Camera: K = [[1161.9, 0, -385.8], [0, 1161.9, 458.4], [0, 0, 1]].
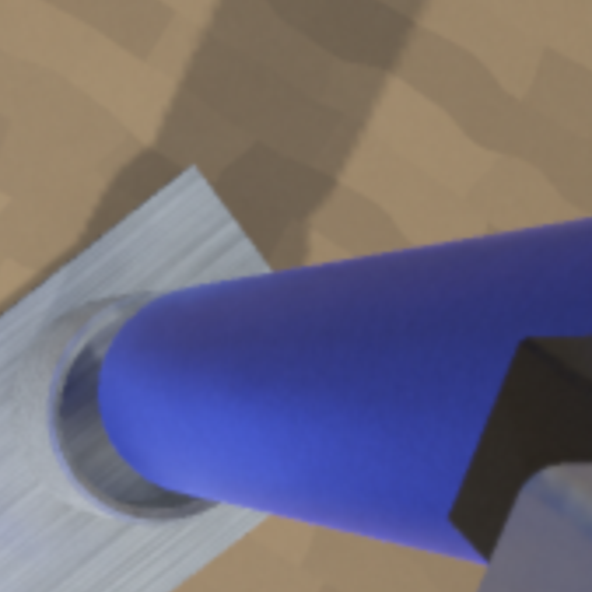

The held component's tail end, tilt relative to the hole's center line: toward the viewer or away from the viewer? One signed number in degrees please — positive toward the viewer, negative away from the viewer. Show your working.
If it were straight, the held component would be seen about 28° from end-on
It's seen about 24° from end-on
Its tail end leans 28 - 24 = 4° toward the viewer, so its leading end points away from the viewer
Answer: 4
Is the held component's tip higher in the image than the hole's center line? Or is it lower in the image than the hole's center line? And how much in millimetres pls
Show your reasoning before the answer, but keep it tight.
Leading end at (205,390), hole at (165,409)
Gap along the axis ≈ 9.6 mm
Pushed straight in, it lands at (176,389)
Its miss has a component of 20.5 px toward the top of the picture
Scale that way ≈ 5.79 px/mm
Offset = 20.5 / 5.79 = 3.5 mm
Answer: 3.5 mm higher
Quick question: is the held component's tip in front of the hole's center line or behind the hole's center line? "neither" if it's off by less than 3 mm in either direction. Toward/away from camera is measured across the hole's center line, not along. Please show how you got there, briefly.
Leading end at (205,390), hole at (165,409)
Gap along the axis ≈ 9.6 mm
Pushed straight in, it lands at (176,389)
Its miss has a component of 9.9 px away from the viewer
Scale that way ≈ 5.72 px/mm
Offset = 9.9 / 5.72 = 1.7 mm
Answer: neither
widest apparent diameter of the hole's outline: 205 px
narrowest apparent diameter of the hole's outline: 197 px
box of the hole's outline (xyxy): [64, 307, 265, 510]
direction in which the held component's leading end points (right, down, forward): [0.06, -0.07, 1.00]
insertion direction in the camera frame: [-0.02, -0.07, 1.00]
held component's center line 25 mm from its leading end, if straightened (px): (296,392)
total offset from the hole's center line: 3.9 mm
